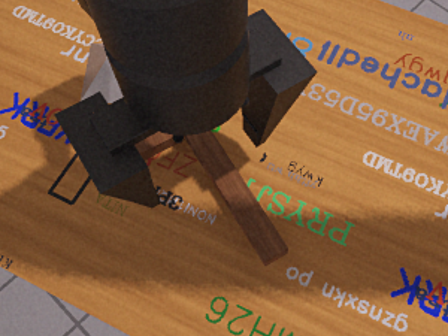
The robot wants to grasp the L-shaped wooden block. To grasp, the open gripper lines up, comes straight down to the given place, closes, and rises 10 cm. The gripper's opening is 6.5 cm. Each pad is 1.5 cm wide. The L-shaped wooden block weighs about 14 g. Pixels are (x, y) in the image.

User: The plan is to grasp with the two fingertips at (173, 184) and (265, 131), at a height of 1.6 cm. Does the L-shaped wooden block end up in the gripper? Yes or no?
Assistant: No
